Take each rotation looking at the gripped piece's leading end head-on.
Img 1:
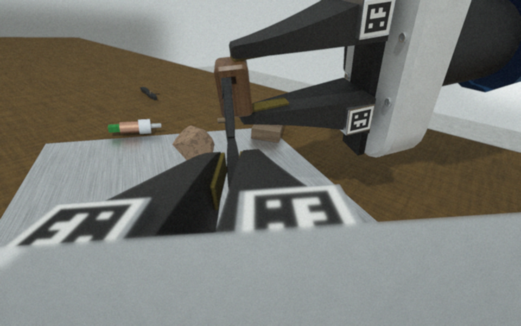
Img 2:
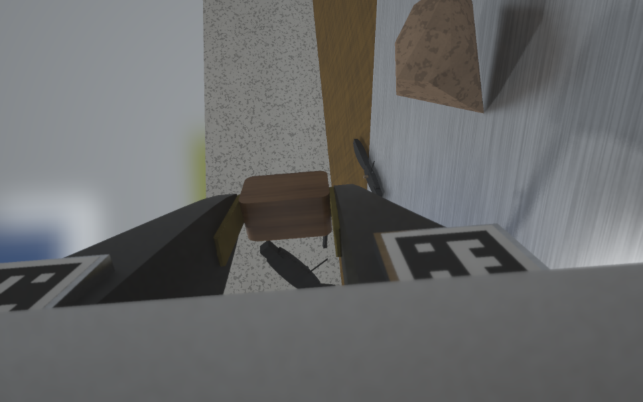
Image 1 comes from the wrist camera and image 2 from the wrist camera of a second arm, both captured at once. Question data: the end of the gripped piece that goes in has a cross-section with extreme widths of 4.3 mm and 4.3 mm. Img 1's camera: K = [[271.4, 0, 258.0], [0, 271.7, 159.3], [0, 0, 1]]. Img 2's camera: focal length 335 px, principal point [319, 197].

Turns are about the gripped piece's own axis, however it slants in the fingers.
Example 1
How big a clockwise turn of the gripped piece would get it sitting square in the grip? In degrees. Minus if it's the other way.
10
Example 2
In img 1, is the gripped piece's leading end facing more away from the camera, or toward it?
away
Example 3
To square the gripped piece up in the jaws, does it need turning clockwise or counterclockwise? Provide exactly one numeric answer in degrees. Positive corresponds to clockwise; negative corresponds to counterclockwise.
10
